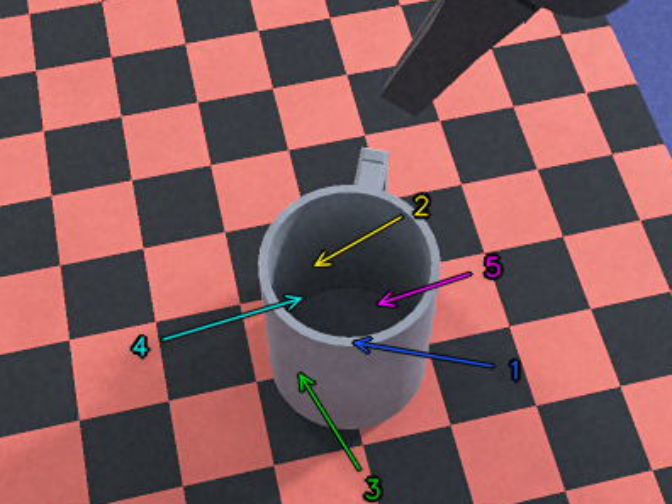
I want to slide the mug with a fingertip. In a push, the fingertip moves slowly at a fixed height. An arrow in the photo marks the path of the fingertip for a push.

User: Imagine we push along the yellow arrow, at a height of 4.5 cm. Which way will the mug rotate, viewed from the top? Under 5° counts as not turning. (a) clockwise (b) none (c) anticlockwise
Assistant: c
